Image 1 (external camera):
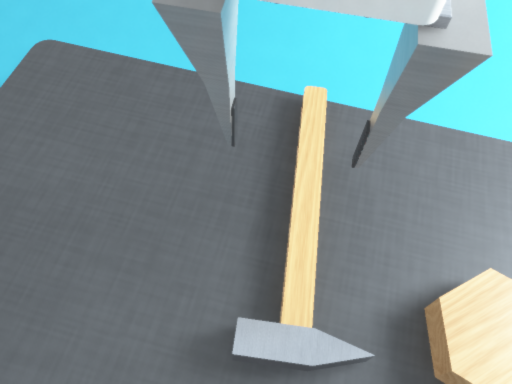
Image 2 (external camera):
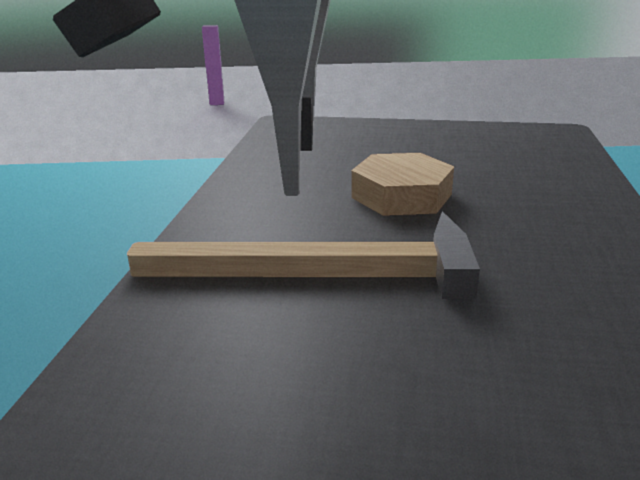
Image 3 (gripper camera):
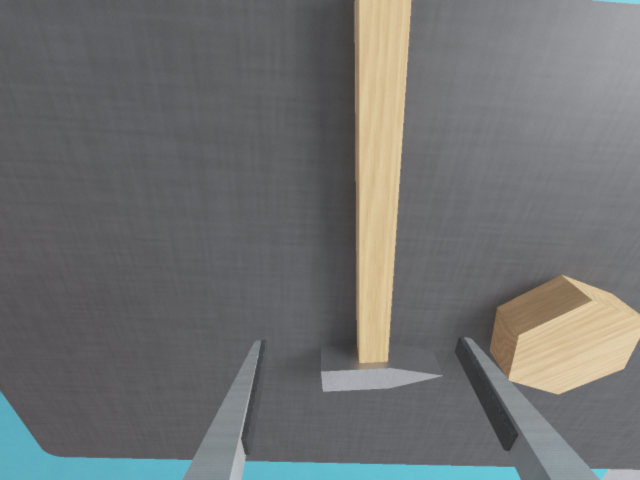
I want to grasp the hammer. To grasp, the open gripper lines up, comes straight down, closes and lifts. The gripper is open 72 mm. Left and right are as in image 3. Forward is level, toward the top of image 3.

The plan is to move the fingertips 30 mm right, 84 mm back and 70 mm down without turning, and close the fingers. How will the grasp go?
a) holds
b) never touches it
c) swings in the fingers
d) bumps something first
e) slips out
a

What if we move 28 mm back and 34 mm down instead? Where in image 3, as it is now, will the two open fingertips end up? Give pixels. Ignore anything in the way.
(281, 332) and (417, 331)

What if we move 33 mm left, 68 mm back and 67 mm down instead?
(242, 339) and (347, 338)

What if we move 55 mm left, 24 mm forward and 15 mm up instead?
(67, 330) and (311, 327)
